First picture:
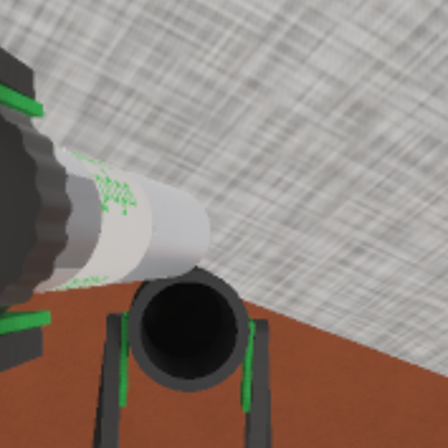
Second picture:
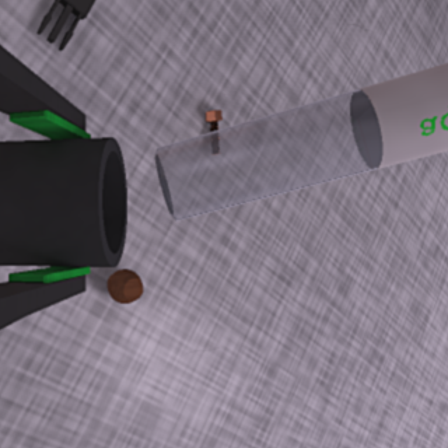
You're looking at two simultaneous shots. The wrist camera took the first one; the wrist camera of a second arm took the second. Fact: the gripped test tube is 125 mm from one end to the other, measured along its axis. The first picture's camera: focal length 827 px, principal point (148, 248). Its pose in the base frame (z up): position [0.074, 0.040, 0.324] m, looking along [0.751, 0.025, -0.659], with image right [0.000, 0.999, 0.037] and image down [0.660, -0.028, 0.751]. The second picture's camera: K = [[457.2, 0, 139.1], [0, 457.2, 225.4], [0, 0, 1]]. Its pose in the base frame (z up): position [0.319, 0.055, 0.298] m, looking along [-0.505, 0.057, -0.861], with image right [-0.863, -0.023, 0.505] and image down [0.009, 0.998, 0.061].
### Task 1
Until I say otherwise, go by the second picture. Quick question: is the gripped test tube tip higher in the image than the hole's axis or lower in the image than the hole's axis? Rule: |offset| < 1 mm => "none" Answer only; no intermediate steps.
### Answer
higher
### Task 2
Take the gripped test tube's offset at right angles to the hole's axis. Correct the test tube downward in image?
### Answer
Yes
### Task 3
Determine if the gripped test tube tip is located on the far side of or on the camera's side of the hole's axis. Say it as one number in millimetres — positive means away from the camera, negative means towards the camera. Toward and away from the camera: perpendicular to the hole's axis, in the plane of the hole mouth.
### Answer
27.3
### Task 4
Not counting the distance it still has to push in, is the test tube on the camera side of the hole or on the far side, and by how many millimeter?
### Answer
On the far side, 27.3 mm.
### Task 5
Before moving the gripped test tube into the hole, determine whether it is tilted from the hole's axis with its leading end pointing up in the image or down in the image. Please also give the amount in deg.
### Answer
down, 14°
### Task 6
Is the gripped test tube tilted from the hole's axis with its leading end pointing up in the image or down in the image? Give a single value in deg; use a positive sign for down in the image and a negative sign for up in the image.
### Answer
14
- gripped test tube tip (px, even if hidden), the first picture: (167, 232)
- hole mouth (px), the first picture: (188, 330)
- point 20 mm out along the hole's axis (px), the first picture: (191, 336)
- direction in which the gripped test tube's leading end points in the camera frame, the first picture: [0.26, 0.01, 0.97]
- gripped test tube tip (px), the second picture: (164, 185)
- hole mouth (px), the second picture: (115, 202)
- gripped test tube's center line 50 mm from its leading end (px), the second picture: (324, 141)
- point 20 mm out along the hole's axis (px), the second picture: (190, 201)
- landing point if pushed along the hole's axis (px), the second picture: (133, 185)
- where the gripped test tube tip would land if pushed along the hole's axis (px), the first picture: (166, 234)
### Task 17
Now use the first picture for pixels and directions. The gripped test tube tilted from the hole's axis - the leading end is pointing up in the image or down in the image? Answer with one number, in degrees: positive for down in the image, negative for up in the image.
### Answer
-1
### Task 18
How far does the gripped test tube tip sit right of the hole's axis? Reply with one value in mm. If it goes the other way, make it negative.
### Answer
-6.2
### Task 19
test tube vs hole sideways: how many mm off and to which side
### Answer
6.2 mm, left
